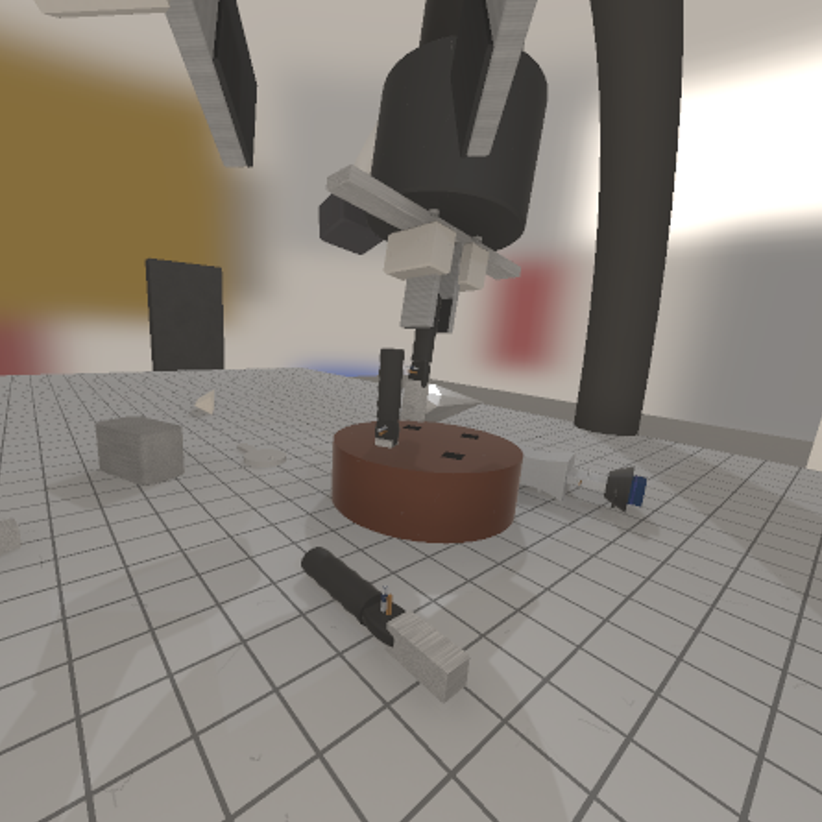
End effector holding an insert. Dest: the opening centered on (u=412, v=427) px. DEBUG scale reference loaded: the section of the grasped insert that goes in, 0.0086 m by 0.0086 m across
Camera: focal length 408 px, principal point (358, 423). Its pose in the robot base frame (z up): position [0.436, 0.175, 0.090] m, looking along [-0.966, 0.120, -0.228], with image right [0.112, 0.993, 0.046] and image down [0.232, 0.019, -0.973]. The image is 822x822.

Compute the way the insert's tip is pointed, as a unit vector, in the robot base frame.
[0.13, -0.11, -0.98]

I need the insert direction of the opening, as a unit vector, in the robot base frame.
[0.00, 0.00, -1.00]

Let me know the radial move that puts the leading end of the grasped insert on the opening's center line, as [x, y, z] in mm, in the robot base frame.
[-22.0, 6.6, 0.0]

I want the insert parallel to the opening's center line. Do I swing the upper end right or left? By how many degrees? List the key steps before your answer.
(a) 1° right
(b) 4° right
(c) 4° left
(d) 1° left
Tip at (411, 420)
30 mm back along its center line: (421, 361)
If it were straight, that would be at (416, 361)
The difference has a component of 4.6 px right
At about 2.02 px/mm, that's 4.6 / 2.02 = 2.3 mm
Its upper end leans asin(2.3 / 30) = 4° that way, so its tip points left
So: c

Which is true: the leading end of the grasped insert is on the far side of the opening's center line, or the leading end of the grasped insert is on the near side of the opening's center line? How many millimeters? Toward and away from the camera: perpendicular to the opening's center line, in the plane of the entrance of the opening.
Hard to tell from this view: probably between 39.0 mm to the near side and 20.0 mm to the near side. I'd look again from closer, or from another side.

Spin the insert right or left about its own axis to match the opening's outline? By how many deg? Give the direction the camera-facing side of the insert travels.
Unclear from this view: somewhere between 14° left and 37° right. I'd look again from closer, or from another side.

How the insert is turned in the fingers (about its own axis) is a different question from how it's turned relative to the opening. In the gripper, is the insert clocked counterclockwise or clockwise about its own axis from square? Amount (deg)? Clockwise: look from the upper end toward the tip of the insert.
Unclear from this view: probably between 8° clockwise and 43° counterclockwise. A closer look or another angle would help.

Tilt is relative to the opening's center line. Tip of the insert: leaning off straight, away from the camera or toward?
Toward

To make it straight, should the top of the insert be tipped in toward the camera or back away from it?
It should be tipped 9 degrees in toward the camera.

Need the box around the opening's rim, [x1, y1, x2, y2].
[402, 425, 422, 430]

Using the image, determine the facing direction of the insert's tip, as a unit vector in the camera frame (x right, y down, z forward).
[-0.14, 0.99, 0.08]

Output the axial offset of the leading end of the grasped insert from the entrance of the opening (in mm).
9.2 mm

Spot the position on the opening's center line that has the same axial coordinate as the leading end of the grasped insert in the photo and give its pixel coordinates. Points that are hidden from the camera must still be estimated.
(413, 411)

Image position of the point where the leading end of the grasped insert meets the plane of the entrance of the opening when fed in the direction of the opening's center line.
(410, 437)
